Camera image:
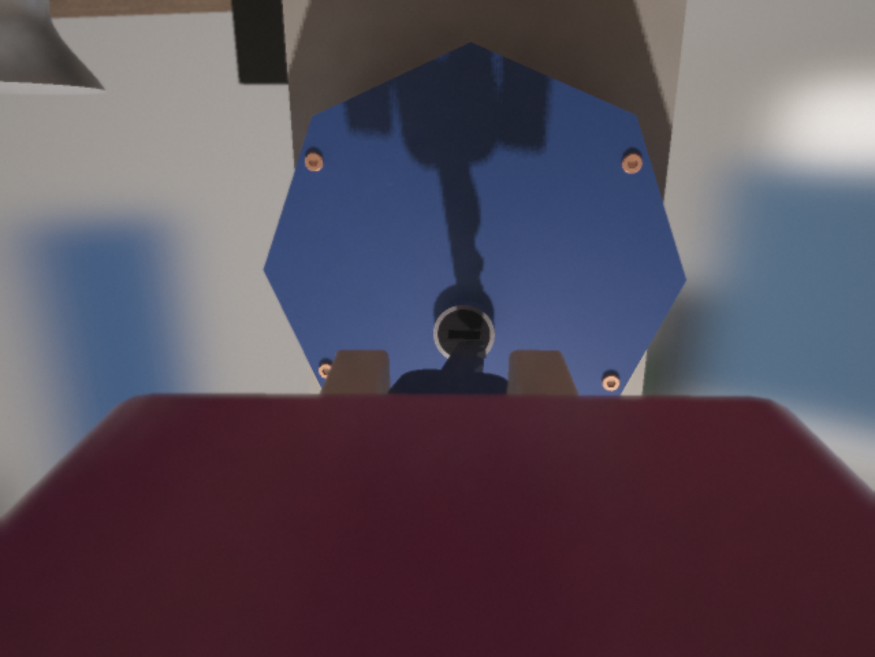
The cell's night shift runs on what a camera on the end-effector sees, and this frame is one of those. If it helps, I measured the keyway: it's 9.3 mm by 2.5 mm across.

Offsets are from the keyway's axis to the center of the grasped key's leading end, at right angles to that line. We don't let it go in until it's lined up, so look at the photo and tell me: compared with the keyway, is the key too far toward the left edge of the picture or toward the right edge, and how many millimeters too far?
Toward the right edge, 4.0 mm
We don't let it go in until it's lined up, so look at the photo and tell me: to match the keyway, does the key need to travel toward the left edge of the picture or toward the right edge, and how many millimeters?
Toward the left edge, 4.0 mm
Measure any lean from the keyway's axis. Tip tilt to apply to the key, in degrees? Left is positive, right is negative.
+6°
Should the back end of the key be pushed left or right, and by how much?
Right, 6°
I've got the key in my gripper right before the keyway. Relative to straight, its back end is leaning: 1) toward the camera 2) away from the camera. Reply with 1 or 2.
1
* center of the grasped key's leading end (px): [476, 344]
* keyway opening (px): [463, 334]
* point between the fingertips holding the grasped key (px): [448, 387]
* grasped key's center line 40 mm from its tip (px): [451, 390]
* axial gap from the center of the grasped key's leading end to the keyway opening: 3.9 mm
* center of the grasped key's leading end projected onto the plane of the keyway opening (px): [477, 340]
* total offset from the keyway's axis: 4.1 mm
